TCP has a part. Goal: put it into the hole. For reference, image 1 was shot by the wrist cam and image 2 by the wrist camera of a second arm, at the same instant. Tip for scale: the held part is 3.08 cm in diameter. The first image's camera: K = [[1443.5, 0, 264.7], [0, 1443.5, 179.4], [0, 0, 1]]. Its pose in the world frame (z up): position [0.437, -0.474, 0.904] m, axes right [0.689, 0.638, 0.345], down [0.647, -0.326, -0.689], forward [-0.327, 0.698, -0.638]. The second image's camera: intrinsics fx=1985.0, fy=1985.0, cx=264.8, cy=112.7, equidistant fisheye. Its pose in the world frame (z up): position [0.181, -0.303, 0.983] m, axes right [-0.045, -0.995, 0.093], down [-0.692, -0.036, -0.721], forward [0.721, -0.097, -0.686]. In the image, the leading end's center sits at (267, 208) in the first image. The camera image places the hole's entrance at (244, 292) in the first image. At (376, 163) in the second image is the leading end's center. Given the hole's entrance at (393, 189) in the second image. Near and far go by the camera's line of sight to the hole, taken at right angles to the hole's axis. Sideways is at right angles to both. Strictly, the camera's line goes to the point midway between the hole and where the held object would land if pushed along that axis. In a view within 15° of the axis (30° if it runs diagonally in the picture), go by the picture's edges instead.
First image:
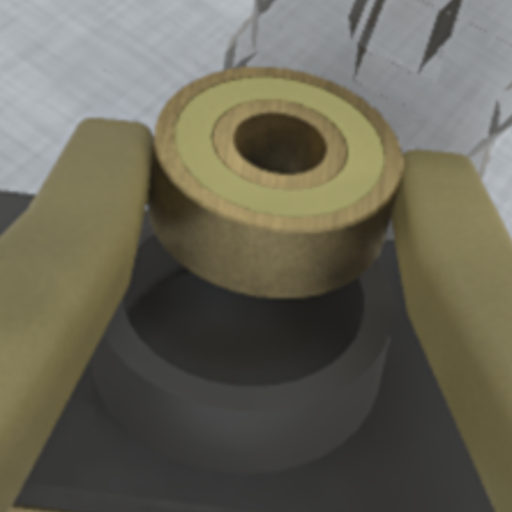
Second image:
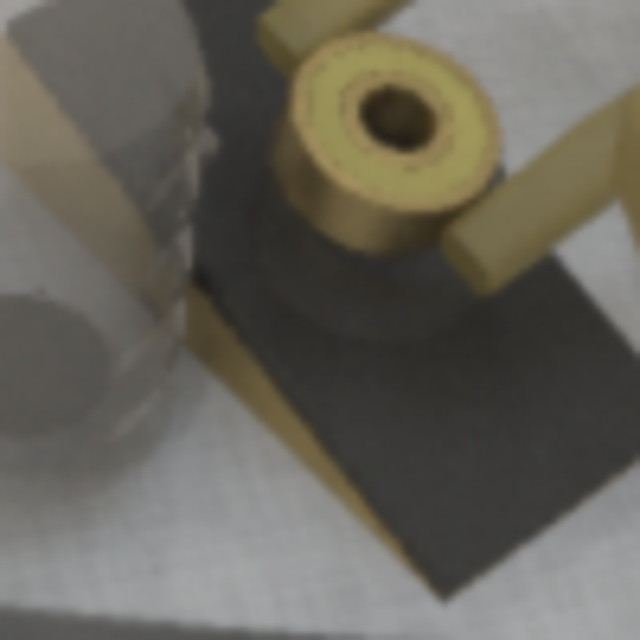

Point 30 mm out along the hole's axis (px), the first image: (265, 110)
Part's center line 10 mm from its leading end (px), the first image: (278, 150)
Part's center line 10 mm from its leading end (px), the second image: (396, 123)
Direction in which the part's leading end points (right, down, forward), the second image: [-0.23, 0.59, 0.78]
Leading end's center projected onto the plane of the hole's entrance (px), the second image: (356, 198)
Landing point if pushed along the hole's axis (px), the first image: (260, 262)

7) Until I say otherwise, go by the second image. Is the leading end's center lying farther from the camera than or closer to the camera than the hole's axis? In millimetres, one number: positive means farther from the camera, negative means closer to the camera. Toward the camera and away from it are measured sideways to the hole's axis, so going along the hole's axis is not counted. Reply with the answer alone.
-4.7

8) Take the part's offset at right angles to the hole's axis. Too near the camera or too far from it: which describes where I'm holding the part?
Too near the camera.

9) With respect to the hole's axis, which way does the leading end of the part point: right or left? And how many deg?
2° right

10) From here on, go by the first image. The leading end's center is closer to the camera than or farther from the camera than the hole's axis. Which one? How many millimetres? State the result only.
6.0 mm farther

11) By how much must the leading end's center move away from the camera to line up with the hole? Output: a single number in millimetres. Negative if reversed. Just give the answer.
-6.0
